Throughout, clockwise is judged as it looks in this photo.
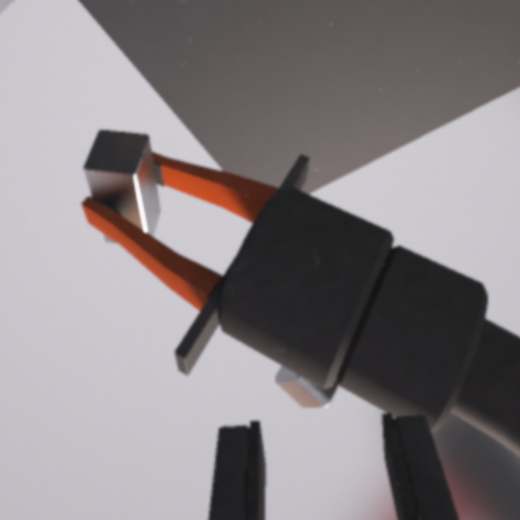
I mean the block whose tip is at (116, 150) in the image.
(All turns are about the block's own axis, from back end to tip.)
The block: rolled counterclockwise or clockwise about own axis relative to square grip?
Counterclockwise

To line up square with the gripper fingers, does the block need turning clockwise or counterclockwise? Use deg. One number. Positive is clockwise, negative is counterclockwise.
22

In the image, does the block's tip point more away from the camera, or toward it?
Toward
